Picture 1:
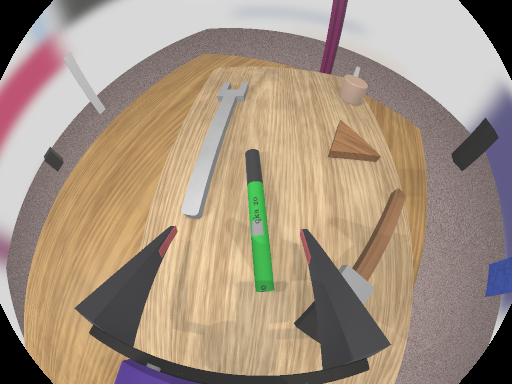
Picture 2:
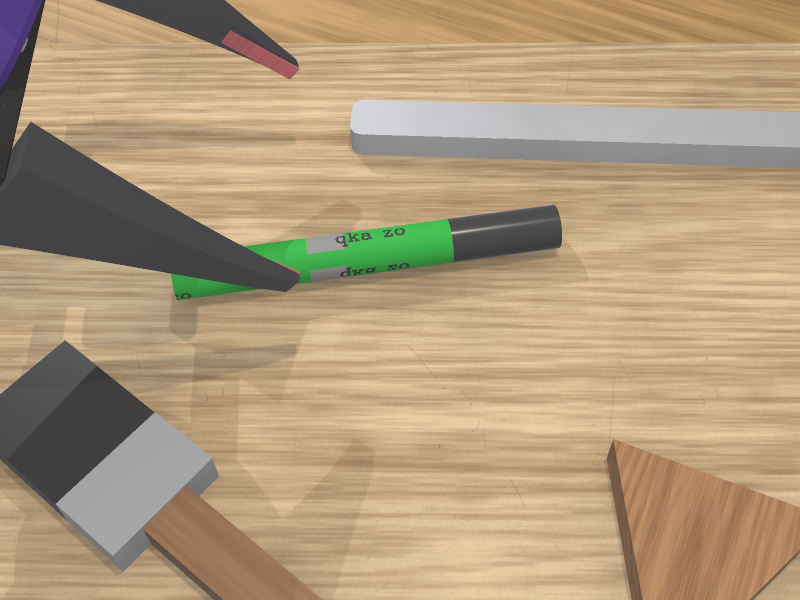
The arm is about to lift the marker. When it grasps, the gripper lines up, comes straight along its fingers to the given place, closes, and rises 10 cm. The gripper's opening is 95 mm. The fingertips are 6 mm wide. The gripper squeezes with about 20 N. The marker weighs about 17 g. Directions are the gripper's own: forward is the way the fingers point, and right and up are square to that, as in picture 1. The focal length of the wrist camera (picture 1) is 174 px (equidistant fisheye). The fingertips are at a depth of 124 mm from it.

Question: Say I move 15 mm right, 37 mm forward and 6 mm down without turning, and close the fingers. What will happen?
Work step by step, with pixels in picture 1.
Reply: Open fingertips: (207, 211) and (307, 211)
Their height above the table: 10 mm
Way in: clear.
The fingers overlap it by 13 mm from their tips.
Width at the pads: 15 mm
Once gripped, the pads press on it about 5° from head-on.
Weight: about 17 g
Center of mass: (257, 213)
The pads can hold that.
Answer: It's held firmly, and lifts cleanly.

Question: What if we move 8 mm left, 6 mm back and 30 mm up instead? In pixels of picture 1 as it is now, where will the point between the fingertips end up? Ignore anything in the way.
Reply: (218, 198)

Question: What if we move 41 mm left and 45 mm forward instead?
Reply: (200, 202)
